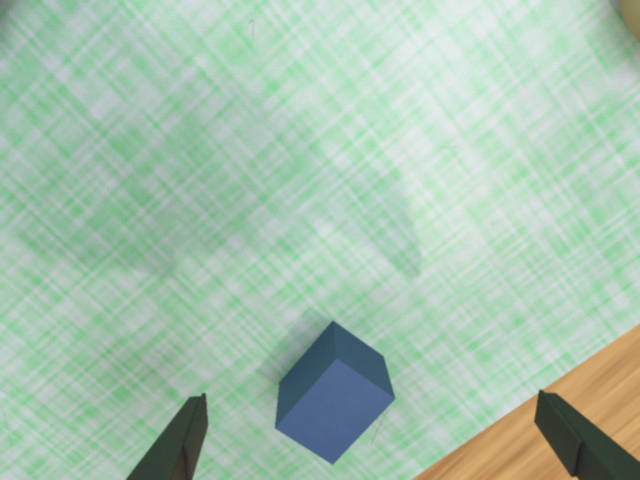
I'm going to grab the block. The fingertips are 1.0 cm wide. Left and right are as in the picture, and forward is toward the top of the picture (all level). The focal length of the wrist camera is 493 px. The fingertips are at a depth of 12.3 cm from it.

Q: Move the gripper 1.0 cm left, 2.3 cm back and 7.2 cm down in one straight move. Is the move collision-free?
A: No.
